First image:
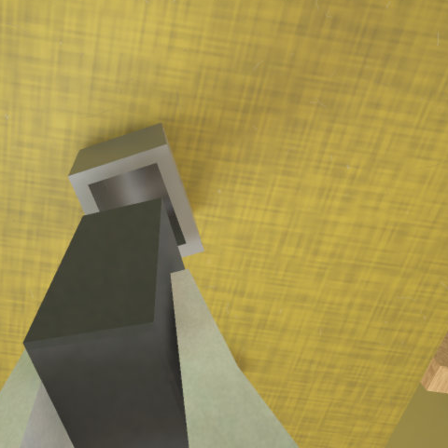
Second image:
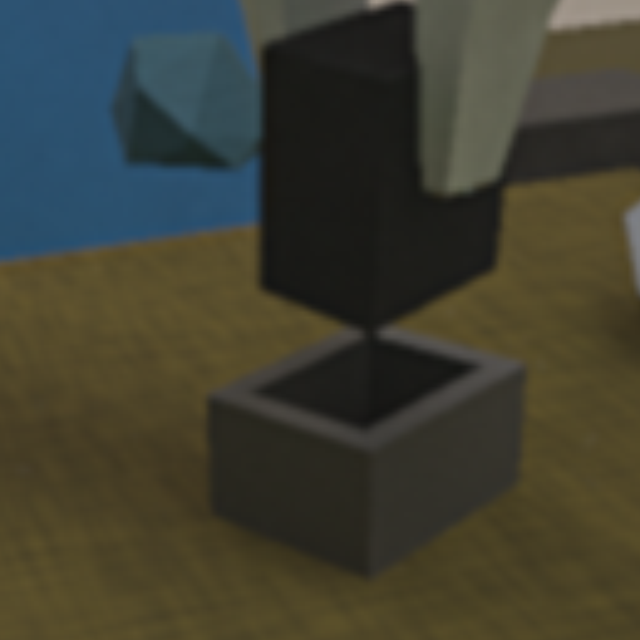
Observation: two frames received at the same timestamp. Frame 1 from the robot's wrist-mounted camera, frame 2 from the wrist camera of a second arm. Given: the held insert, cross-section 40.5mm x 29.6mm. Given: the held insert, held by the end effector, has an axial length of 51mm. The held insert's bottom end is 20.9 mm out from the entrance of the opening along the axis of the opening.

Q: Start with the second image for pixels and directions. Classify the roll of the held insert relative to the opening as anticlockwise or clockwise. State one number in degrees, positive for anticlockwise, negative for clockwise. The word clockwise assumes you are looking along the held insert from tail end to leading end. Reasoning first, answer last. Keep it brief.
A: Across its leading end, its midline runs from (326, 263) to (432, 303)
Matched to the opening, that would run from (325, 263) to (433, 303)
So it's rolled about 2° clockwise
Final answer: -2
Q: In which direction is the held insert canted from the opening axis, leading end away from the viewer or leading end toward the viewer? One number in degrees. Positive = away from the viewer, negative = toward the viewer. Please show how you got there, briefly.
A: If it were straight, the held insert would be seen about 70° from end-on
It's seen about 64° from end-on
Its tail end leans 70 - 64 = 6° toward the viewer, so its leading end points away from the viewer
Final answer: 6
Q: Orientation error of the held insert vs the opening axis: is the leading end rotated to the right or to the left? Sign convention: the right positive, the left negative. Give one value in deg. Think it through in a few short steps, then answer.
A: Leading end at (377, 282)
50 mm back along its center line: (393, 40)
If it were straight, that would be at (380, 34)
The difference has a component of 12.0 px to the right
At about 5.37 px/mm, that's 12.0 / 5.37 = 2.2 mm
Its tail end leans asin(2.2 / 50) = 3° that way, so its leading end points to the left
Final answer: -3
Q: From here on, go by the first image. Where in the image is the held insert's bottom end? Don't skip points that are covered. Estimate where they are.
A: (138, 252)
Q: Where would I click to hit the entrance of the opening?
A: (138, 215)
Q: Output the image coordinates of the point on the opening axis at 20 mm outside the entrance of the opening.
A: (138, 246)
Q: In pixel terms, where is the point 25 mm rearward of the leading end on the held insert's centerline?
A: (130, 309)
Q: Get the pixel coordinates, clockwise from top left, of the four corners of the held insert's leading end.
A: (87, 215), (159, 199), (189, 288), (120, 300)
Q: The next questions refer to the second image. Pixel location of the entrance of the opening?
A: (367, 378)
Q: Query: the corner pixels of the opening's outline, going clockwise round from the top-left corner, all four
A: (248, 392), (369, 333), (484, 365), (365, 431)
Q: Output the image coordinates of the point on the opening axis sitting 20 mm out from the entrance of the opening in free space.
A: (368, 289)
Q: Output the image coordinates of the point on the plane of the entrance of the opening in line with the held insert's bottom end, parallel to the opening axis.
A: (376, 376)
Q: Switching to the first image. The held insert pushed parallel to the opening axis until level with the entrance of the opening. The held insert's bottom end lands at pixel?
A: (138, 219)
